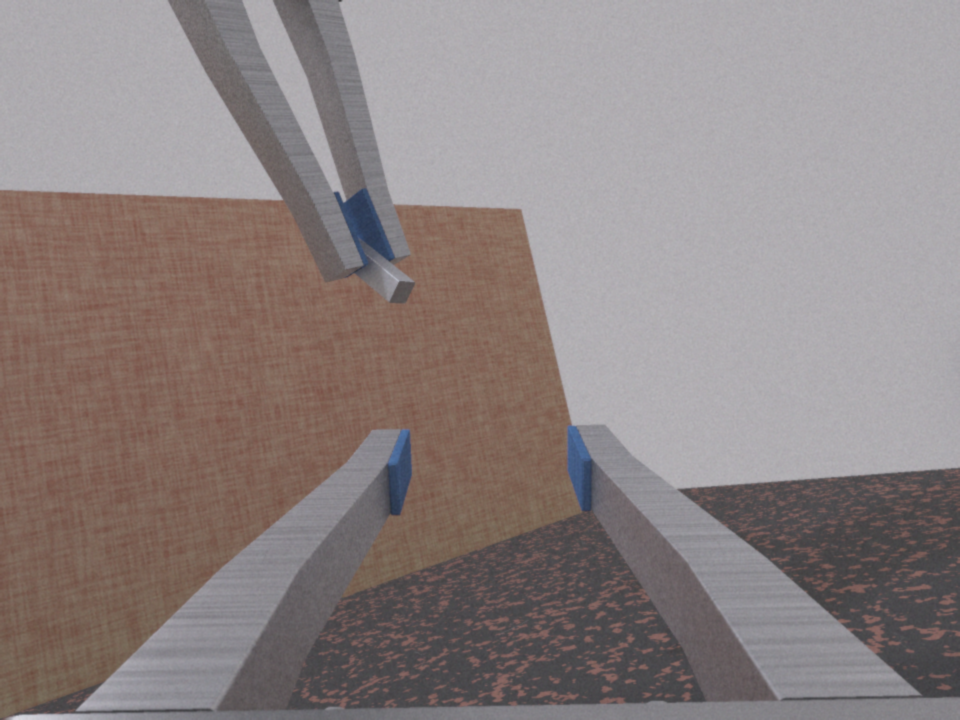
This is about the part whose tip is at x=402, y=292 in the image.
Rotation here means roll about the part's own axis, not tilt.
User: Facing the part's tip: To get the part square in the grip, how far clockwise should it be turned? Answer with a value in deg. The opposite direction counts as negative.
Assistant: -15

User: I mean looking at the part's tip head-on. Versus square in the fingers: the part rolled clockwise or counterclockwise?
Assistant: clockwise

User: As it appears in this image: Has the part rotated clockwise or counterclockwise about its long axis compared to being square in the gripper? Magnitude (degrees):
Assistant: 15 degrees clockwise
